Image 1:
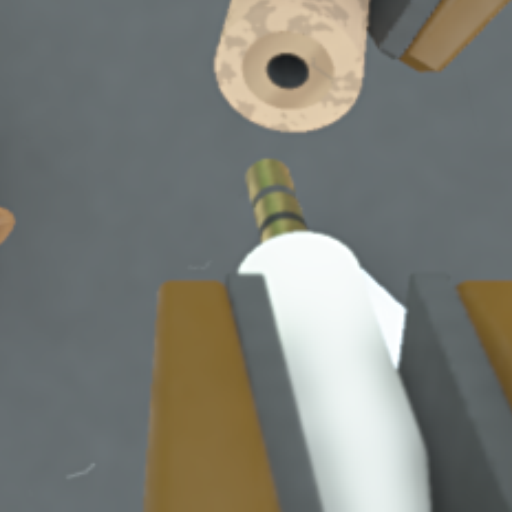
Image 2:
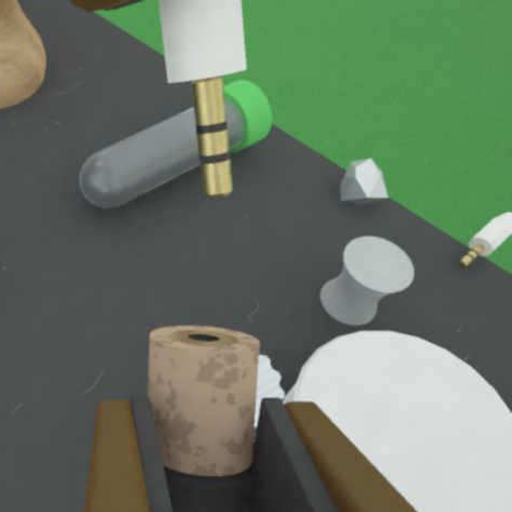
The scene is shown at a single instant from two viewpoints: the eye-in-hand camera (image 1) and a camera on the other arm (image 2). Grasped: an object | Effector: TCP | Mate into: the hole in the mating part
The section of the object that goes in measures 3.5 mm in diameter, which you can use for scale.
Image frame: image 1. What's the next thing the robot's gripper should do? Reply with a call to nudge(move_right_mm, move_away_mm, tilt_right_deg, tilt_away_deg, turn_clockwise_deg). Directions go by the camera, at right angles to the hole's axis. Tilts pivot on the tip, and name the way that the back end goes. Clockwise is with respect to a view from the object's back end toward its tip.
nudge(0.1, 1.1, -14, 5, 0)
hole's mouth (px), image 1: (287, 70)
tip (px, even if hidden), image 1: (266, 174)
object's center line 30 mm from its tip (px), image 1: (347, 458)
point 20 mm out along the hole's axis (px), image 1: (263, 201)
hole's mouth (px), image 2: (203, 337)
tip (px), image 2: (218, 195)
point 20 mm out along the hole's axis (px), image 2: (212, 177)
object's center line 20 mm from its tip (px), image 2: (200, 20)
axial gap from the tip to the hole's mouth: 17.9 mm
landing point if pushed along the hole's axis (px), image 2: (210, 340)
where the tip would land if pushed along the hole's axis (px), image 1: (288, 60)
